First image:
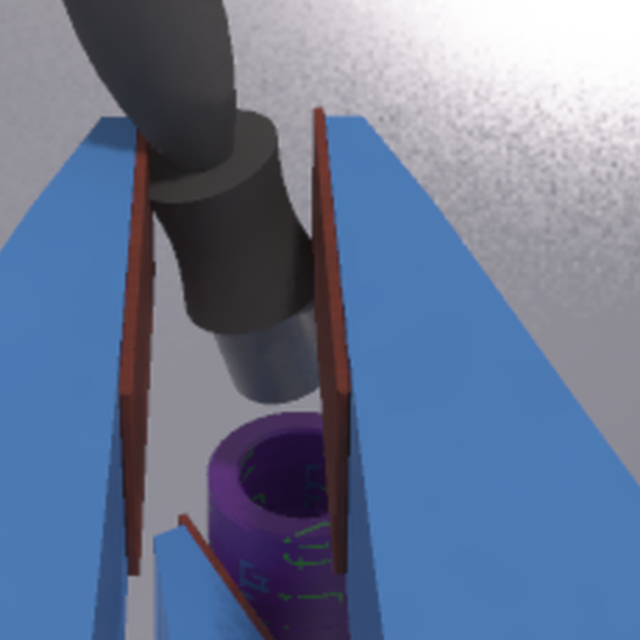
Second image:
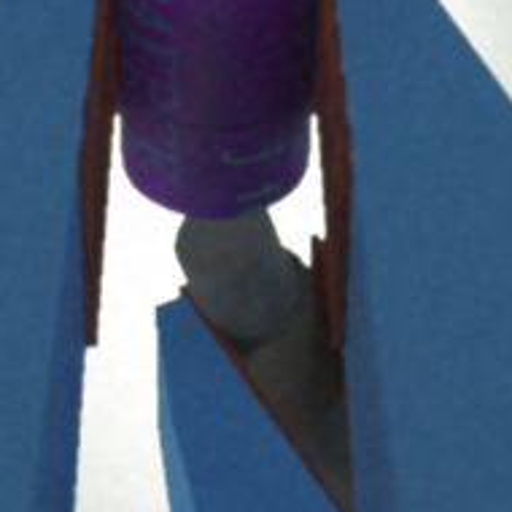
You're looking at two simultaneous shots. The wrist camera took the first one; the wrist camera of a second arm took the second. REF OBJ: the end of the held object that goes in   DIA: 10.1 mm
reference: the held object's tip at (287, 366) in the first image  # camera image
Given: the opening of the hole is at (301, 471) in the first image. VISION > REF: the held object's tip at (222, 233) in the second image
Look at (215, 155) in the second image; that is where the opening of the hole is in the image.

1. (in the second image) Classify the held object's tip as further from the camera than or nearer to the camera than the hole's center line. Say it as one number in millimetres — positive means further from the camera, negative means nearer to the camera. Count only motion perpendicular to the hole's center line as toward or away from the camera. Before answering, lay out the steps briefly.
The second image: tip at (222, 233), hole at (215, 155)
The first image: tip at (287, 366), hole at (301, 471)
Let g be the gap along the axis, d the offset away from the second image's camera, and s the offset to the right in the second image
s ≈ 0.6 mm
In the second image it looks 7.2 mm out along the axis: 0.75 g - 0.66 d = 7.2
In the first image it looks 9.0 mm out along the axis: 0.75 g + 0.57 d - 0.34 s = 9.0
Solving: g = 11.0 mm, d = 1.6 mm
Answer: 1.6
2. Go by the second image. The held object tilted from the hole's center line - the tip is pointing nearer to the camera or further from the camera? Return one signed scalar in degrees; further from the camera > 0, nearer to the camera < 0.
-8
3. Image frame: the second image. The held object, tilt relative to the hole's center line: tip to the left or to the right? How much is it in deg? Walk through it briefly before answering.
Tip at (222, 233)
30 mm back along its center line: (298, 413)
If it were straight, that would be at (221, 451)
The difference has a component of 77.5 px to the right
At about 9.67 px/mm, that's 77.5 / 9.67 = 8.0 mm
Its back end leans asin(8.0 / 30) = 15° that way, so its tip points to the left
Answer: Left, 15°
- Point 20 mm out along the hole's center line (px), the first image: (303, 294)
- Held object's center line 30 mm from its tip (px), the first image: (181, 96)
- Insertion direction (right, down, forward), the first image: [0.02, 0.89, 0.46]
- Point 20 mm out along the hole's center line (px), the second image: (215, 315)
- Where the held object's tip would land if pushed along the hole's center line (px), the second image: (222, 143)
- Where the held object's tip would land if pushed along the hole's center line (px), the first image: (286, 462)
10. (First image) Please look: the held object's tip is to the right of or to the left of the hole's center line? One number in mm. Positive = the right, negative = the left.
-1.4
